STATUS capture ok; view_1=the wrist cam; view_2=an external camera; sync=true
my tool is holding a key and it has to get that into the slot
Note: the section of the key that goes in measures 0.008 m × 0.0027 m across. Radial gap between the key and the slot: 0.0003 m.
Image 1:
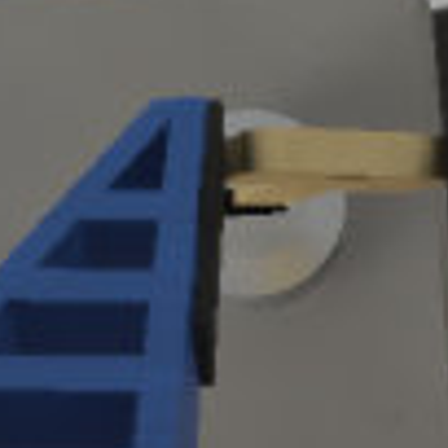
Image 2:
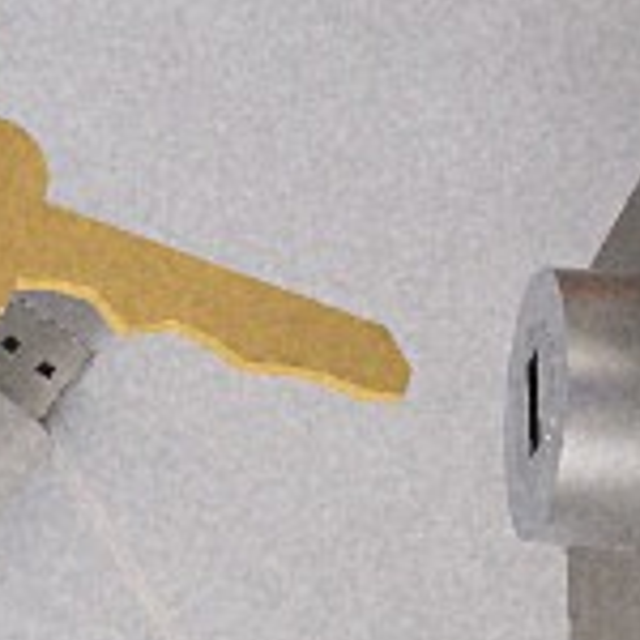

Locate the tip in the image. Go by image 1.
x=246, y=192
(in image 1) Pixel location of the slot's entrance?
x=250, y=201
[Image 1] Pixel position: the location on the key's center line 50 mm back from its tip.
x=356, y=154
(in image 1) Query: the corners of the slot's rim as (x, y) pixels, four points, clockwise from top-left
x=213, y=190, x=285, y=185, x=286, y=213, x=214, y=218
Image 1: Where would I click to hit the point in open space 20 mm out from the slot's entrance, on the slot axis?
x=241, y=160
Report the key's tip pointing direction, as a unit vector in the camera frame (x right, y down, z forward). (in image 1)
[-0.25, 0.11, 0.96]
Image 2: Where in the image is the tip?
x=403, y=387
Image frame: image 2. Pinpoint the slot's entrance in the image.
x=533, y=403
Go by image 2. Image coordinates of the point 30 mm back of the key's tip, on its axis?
x=59, y=261
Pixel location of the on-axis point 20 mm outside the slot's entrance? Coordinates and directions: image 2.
x=289, y=386
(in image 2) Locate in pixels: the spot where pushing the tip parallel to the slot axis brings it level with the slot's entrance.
x=537, y=396
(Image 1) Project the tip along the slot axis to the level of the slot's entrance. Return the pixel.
x=251, y=213
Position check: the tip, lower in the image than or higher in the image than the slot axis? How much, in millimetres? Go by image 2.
higher, 0.6 mm
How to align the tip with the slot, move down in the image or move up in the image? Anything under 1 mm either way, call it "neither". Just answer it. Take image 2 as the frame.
neither
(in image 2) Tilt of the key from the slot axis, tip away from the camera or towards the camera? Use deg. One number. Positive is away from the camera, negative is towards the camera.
4.2
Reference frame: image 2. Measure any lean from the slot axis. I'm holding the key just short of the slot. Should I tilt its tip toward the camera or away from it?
Toward the camera.
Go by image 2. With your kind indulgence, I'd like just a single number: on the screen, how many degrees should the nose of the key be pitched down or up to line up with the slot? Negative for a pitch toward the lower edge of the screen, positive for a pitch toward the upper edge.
+16.0°
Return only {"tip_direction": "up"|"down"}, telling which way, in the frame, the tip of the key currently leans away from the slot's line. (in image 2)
{"tip_direction": "down"}
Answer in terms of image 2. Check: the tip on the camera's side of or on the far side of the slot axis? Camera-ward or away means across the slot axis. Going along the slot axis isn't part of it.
camera's side
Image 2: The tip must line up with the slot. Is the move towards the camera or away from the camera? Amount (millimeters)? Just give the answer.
away, 1.3 mm
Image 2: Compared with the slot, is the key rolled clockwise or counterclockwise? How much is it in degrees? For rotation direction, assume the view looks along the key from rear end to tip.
clockwise, 4.2 deg
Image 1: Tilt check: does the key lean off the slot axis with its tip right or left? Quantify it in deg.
left, 13.7 deg
